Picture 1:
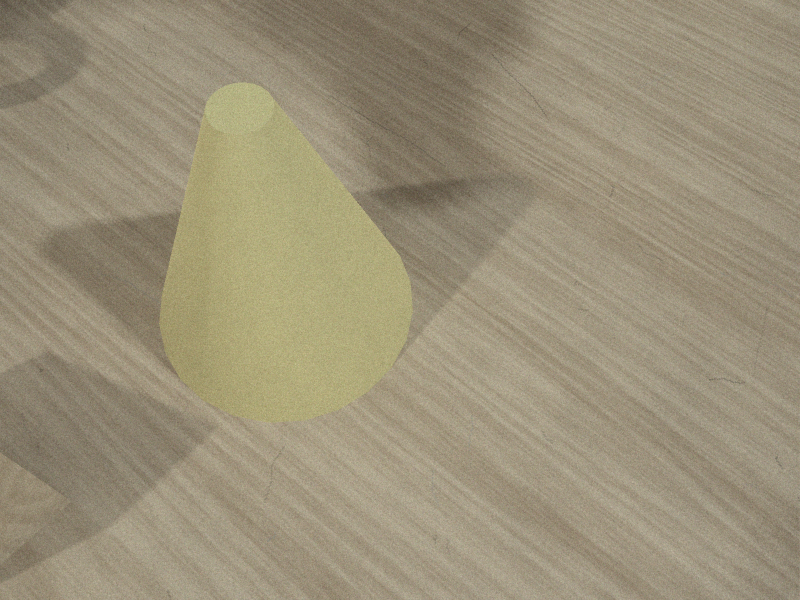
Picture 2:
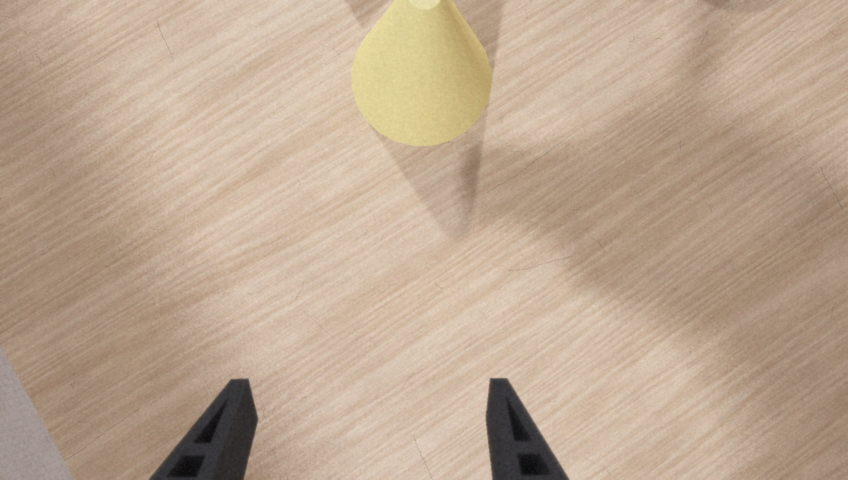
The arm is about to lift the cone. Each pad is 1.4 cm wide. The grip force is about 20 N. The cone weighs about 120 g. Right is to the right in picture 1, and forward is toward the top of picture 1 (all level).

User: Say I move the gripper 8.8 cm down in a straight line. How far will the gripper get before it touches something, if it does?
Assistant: All the way
